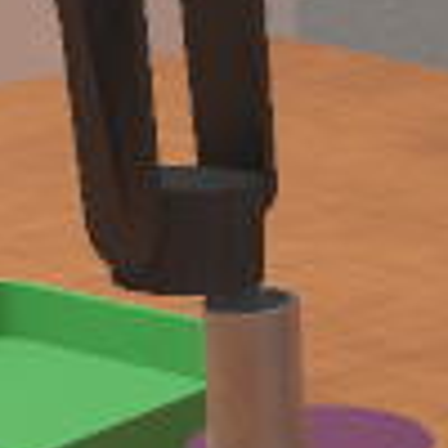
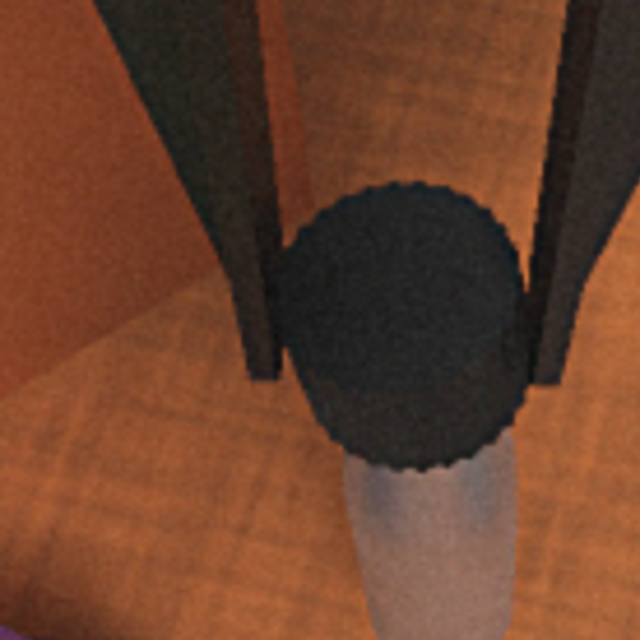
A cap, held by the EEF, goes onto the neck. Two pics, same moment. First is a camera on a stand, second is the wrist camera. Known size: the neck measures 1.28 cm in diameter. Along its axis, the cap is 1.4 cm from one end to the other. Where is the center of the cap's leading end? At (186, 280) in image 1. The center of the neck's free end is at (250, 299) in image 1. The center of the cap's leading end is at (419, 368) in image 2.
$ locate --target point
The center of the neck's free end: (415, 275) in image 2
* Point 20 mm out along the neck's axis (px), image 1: (243, 148)
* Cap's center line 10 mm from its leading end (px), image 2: (402, 307)
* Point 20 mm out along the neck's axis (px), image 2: (404, 136)
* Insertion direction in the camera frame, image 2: [0.04, 0.49, 0.87]
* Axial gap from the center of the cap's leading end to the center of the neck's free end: 1 mm
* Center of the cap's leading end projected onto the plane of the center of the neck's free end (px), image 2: (419, 374)
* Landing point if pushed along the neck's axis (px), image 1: (187, 288)
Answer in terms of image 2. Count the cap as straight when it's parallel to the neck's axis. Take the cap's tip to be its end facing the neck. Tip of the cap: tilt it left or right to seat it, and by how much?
Left by 6°
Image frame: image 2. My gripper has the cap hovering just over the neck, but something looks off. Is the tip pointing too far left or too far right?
Too far right.
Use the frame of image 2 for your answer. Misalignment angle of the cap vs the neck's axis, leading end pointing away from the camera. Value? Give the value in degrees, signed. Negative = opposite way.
0
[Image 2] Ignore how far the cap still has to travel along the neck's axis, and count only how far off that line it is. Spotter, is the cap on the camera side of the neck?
Yes
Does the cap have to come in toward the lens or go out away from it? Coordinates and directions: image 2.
out
